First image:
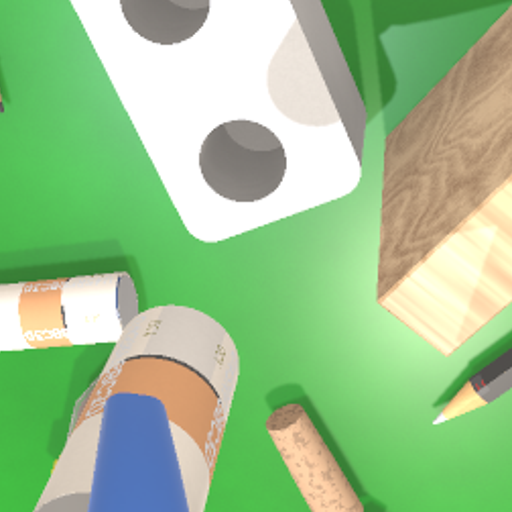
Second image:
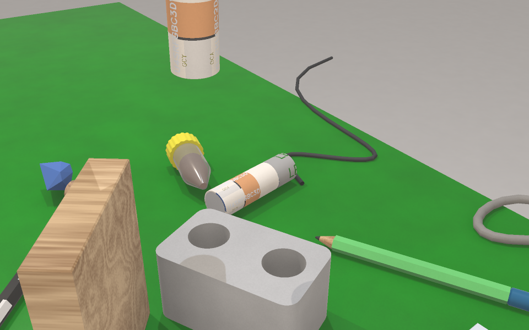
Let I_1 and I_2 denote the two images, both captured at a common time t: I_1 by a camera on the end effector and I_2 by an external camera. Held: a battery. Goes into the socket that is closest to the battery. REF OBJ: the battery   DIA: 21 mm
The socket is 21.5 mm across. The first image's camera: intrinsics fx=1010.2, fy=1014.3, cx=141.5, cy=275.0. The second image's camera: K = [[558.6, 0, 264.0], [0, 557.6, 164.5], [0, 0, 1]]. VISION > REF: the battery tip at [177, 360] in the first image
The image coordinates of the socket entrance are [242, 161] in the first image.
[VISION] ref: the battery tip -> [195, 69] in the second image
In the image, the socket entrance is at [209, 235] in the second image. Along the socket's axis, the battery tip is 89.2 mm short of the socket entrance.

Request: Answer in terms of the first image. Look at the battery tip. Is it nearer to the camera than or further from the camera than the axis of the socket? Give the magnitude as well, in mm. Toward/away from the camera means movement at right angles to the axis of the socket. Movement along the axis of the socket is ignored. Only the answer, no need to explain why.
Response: 0.1 mm further
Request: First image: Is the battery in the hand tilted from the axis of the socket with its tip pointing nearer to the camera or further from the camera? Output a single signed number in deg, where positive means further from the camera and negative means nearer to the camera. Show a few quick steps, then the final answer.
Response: Tip at [177, 360]
10 mm back along its center line: [166, 391]
If it were straight, that would be at [165, 393]
The difference has a component of 2.6 px nearer to the camera
At about 5.08 px/mm, that's 2.6 / 5.08 = 0.5 mm
Its tail end leans asin(0.5 / 10) = 3° that way, so its tip points further from the camera
Answer: 3
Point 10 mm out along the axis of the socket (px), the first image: [236, 177]
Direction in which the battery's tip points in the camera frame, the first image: [0.21, -0.42, 0.88]
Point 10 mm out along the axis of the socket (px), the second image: [208, 219]
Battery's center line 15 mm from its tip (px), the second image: [193, 36]
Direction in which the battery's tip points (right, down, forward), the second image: [-0.02, 0.84, 0.54]
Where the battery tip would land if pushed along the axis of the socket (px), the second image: [205, 235]
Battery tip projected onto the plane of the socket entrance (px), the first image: [248, 164]
